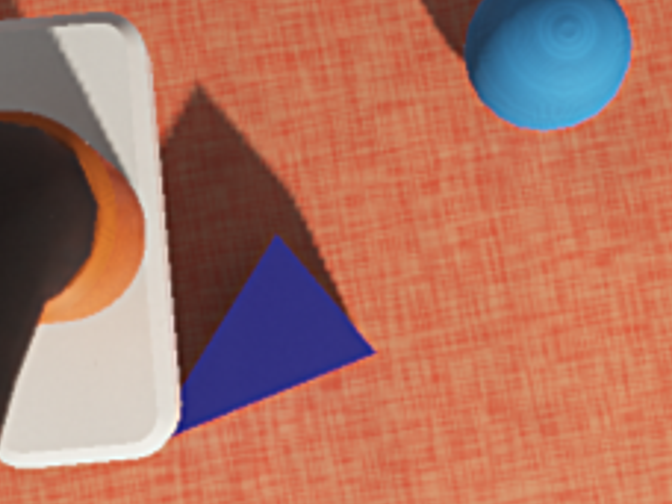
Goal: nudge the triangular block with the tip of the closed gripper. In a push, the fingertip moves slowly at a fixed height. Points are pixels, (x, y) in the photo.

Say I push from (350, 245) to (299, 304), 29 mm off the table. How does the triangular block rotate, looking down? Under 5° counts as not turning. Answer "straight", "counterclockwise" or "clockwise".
straight
